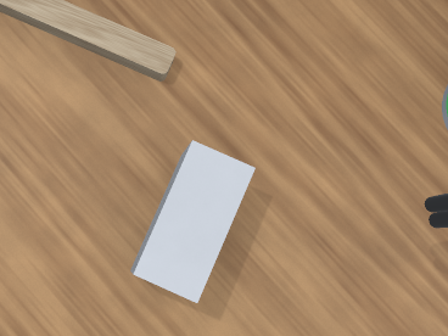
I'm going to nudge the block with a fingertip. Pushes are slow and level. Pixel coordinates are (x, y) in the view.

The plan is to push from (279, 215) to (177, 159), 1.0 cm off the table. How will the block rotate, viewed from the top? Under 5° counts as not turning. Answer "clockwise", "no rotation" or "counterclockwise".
counterclockwise

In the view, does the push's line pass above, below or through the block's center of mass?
Above it

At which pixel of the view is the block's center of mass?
(188, 222)

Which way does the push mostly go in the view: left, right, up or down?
left
